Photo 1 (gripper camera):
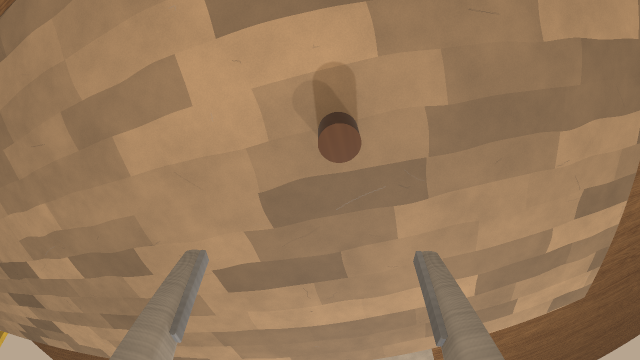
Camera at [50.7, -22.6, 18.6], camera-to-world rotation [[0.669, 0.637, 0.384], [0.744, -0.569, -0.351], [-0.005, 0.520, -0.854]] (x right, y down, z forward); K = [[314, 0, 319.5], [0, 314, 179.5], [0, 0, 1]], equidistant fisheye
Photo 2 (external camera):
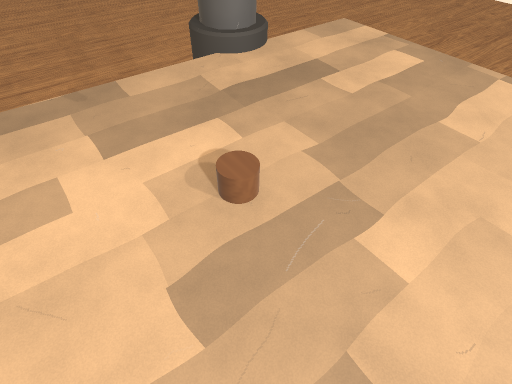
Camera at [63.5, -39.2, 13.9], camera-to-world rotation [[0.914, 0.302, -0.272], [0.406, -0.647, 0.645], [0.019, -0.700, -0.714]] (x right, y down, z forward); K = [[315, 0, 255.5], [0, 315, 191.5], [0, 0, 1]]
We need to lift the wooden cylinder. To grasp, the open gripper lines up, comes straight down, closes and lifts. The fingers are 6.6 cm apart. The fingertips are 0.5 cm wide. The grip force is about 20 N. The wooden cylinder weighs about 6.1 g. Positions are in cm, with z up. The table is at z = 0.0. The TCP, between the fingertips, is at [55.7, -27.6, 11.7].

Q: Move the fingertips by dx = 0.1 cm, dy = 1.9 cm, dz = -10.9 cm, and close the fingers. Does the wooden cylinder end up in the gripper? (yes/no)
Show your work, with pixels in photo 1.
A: Open fingertips: [284, 107] and [395, 108]
Their height above the table: 0.8 cm
Way in: clear.
Between the pads: nothing. They close 0.3 cm to the side of it.
Answer: no
